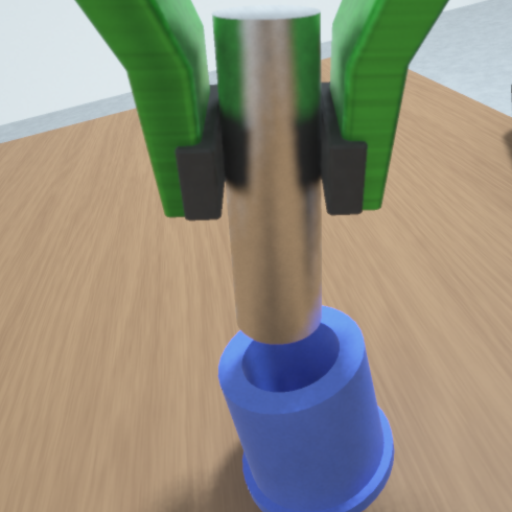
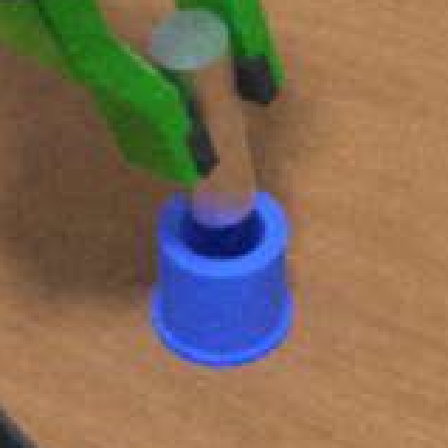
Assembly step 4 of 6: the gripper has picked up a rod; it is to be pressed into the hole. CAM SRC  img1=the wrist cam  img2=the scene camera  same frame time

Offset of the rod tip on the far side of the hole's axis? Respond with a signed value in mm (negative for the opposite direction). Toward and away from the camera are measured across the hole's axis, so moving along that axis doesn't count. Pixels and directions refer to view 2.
0
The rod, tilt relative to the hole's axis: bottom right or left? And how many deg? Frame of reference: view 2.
Right, 7°
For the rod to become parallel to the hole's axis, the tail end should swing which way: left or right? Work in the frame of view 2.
Right
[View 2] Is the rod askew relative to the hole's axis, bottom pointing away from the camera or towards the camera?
Away
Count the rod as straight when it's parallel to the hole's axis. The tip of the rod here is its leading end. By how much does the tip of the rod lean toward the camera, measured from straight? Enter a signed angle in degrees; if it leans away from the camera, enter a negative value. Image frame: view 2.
-9°
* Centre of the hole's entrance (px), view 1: [290, 352]
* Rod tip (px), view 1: [279, 315]
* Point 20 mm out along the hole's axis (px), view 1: [270, 280]
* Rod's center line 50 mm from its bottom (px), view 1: [269, 87]
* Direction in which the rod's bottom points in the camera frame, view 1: [0.01, 0.92, 0.40]
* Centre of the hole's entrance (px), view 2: [222, 228]
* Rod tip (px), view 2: [220, 197]
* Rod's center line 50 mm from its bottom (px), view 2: [195, 74]
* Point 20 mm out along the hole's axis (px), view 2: [222, 173]
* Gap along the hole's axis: 11 mm
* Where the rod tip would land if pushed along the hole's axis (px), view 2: [220, 227]
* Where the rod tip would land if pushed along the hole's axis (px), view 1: [290, 354]
